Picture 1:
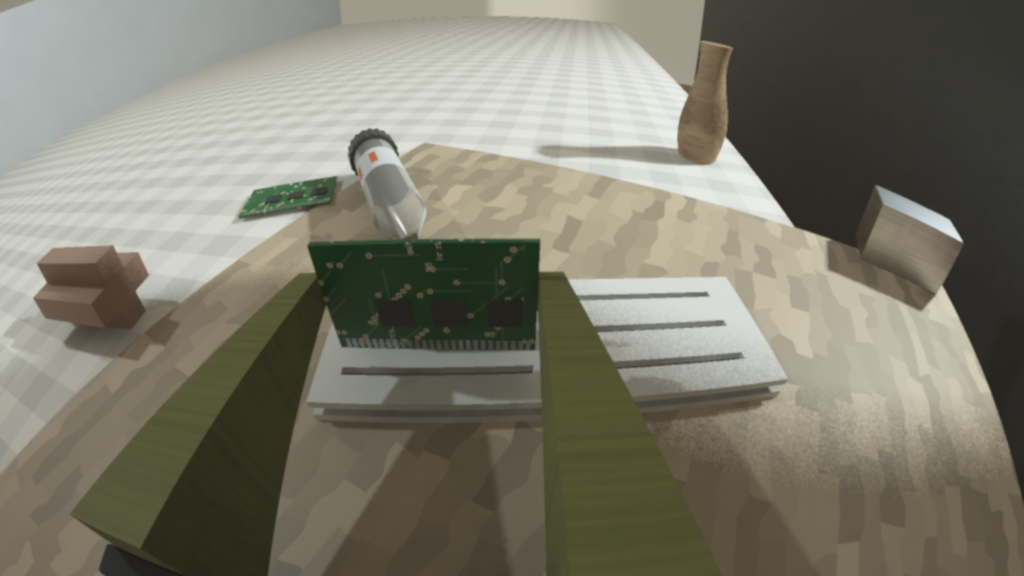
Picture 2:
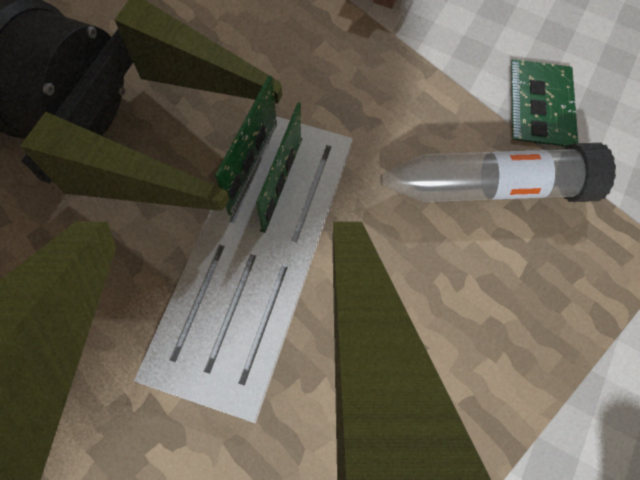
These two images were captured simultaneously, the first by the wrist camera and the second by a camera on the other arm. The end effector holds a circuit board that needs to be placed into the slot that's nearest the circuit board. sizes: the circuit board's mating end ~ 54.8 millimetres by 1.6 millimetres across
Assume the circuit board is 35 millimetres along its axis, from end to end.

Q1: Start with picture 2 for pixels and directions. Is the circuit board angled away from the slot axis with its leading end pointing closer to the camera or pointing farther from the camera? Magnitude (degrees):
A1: Closer, 2°

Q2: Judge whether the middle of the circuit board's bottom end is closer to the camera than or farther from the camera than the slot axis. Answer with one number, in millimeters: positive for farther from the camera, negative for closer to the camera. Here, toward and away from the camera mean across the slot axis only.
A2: -1.5

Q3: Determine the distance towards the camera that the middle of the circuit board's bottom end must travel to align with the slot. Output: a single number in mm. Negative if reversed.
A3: -1.5

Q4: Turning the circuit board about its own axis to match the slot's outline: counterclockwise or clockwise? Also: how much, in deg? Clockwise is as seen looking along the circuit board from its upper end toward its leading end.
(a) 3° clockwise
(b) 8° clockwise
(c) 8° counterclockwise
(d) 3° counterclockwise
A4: d

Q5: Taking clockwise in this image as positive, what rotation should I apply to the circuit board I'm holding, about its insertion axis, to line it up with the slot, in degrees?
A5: -3°

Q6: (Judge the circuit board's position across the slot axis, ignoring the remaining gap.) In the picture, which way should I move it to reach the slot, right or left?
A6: left
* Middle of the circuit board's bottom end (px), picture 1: (435, 348)
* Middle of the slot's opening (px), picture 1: (435, 371)
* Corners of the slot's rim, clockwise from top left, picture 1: (342, 367), (533, 365), (534, 373), (340, 374)
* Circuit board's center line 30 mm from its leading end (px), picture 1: (420, 259)
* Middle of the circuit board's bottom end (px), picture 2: (253, 168)
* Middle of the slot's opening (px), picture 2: (252, 173)
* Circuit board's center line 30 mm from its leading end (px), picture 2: (246, 130)
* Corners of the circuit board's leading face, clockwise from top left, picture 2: (273, 125), (276, 126), (232, 214), (228, 213)
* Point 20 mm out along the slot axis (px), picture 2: (248, 151)
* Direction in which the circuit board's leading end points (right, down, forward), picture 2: [-0.01, 0.41, 0.91]
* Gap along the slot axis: 7.7 mm
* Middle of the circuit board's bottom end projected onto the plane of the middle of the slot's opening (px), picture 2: (255, 176)
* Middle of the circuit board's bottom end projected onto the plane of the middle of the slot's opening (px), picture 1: (438, 366)

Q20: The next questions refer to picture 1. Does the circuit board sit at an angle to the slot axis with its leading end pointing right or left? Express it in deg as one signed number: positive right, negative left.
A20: +1
